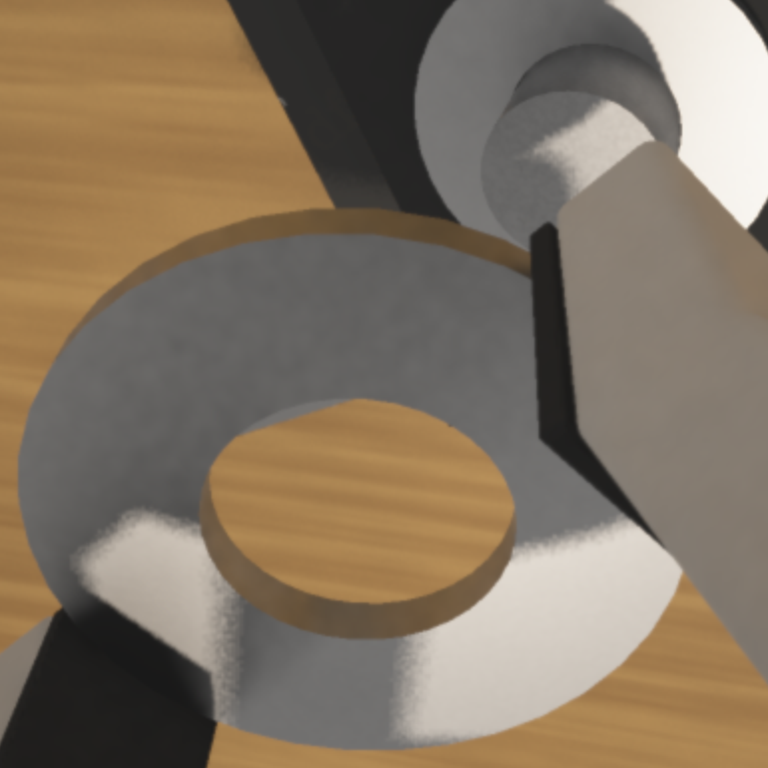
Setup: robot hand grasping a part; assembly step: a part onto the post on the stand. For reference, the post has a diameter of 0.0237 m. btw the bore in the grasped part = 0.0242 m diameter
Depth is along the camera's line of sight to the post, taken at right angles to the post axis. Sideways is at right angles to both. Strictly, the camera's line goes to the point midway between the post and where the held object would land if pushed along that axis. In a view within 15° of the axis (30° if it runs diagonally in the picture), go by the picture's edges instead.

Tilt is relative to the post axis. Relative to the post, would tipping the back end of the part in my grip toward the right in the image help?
No
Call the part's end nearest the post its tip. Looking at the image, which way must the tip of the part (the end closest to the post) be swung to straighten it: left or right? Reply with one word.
right
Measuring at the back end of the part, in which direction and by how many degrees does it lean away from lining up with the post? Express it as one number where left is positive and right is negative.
-12°
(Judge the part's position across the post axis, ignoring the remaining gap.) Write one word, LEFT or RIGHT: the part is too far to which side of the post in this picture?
LEFT
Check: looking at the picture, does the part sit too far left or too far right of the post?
Too far left
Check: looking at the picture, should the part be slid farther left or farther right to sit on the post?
Farther right
